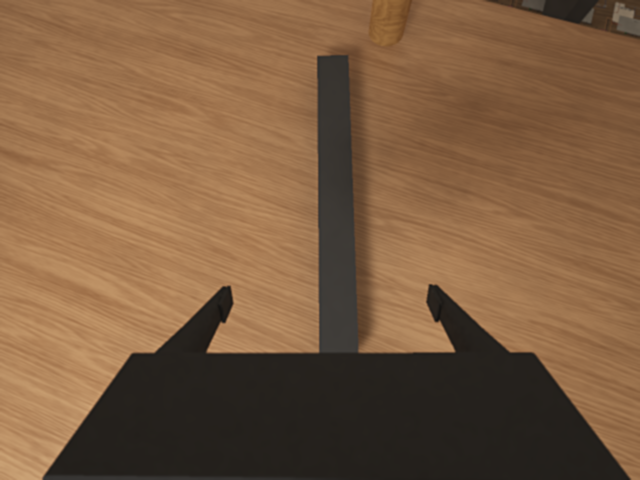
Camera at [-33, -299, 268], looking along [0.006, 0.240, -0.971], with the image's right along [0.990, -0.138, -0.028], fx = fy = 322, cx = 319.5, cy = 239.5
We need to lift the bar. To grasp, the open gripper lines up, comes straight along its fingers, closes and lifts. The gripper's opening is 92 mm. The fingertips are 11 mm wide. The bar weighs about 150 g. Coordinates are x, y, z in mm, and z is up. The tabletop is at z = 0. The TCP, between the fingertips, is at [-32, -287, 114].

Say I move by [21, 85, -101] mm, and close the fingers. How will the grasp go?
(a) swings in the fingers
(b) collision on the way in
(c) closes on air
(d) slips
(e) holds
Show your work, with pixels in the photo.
Open fingertips: [285, 198] and [394, 197]
Their height above the table: 13 mm
Way in: clear.
The fingers overlap it by 17 mm from their tips.
Width at the pads: 28 mm
Once gripped, the pads press on it head-on.
Weight: about 150 g
Center of mass: [335, 194]
The pads can hold that.
Answer: e

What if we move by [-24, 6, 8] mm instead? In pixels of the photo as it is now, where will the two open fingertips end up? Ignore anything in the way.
[174, 287] and [376, 286]

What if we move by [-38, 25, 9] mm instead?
[143, 250] and [340, 248]
